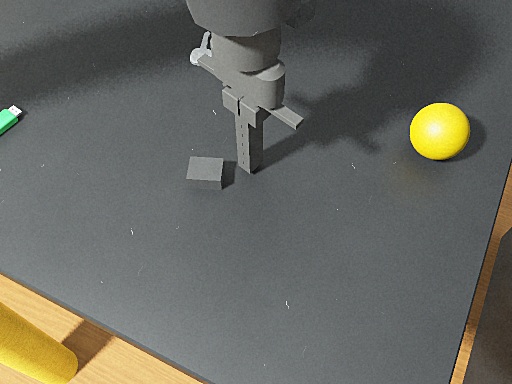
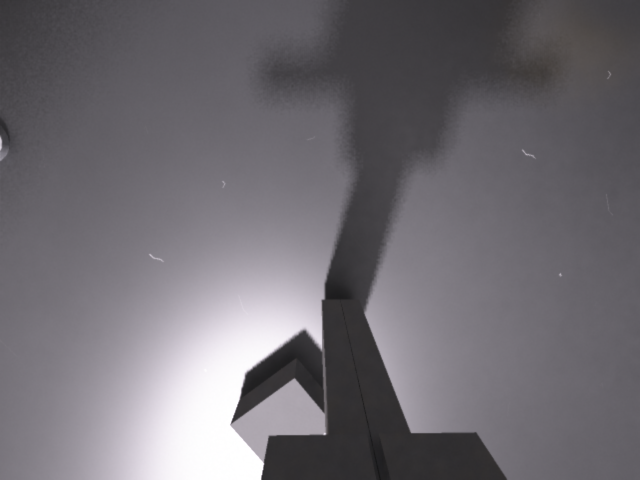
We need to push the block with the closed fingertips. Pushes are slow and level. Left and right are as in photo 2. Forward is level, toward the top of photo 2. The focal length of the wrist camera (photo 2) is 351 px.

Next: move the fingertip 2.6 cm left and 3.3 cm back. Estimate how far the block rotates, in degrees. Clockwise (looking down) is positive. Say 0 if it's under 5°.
-33

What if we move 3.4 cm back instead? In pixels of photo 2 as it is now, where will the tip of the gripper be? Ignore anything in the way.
(339, 394)

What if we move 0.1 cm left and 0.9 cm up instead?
(340, 329)
